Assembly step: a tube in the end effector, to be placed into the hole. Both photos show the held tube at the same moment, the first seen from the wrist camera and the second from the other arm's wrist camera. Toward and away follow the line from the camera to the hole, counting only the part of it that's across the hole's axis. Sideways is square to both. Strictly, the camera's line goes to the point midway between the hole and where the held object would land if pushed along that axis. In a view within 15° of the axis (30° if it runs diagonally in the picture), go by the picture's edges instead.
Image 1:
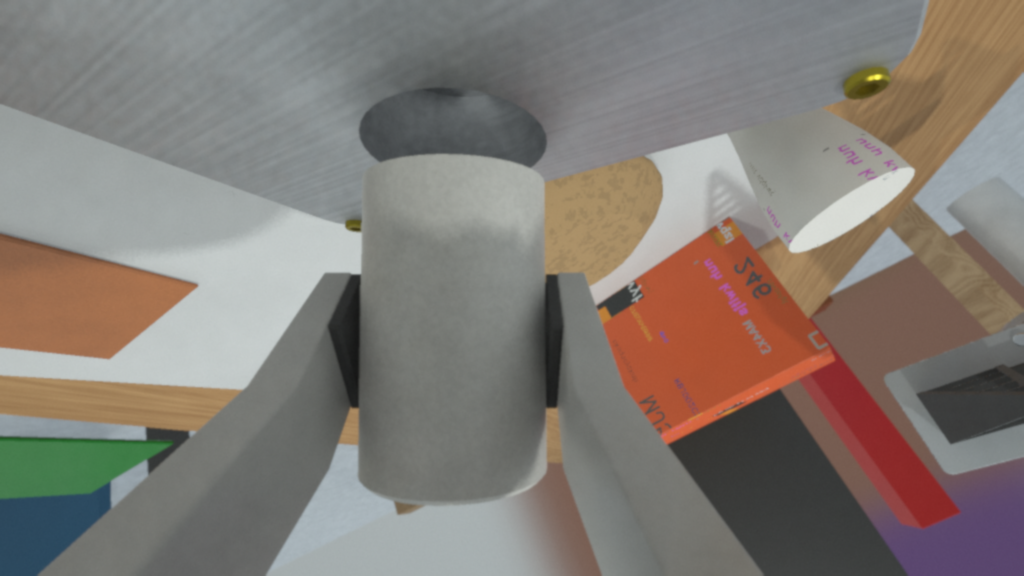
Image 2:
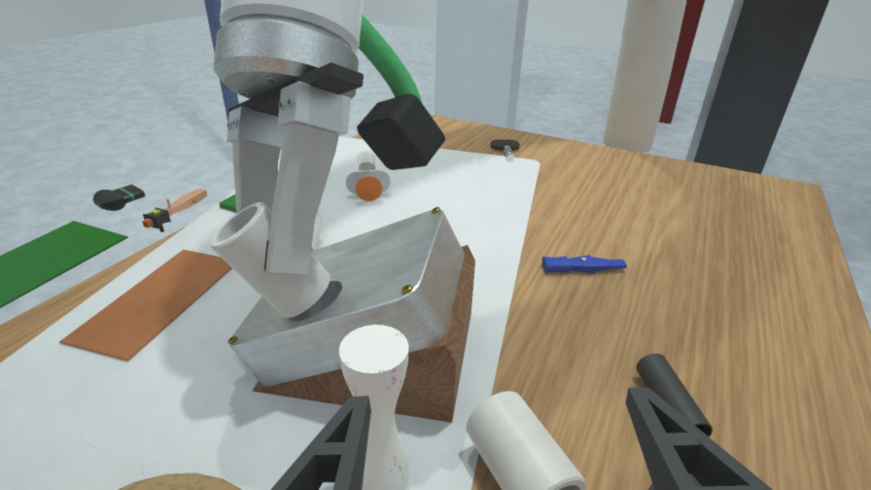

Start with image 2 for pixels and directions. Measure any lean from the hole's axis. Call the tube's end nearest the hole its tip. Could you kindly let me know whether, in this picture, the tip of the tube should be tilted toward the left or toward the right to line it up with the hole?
The tip should be tilted toward the left.

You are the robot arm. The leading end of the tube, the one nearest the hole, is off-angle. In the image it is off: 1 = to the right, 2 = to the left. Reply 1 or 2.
1

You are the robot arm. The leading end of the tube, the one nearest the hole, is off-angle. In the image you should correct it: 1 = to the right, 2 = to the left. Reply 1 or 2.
2

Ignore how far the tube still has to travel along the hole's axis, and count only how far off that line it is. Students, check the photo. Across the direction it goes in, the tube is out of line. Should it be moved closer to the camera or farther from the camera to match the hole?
Farther

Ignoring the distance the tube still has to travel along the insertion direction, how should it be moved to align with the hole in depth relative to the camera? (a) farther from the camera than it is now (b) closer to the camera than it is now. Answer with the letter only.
a

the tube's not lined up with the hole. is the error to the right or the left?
to the left

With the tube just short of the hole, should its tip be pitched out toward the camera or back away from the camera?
Out toward the camera

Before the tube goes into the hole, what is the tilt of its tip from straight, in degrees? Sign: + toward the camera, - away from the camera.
-3°
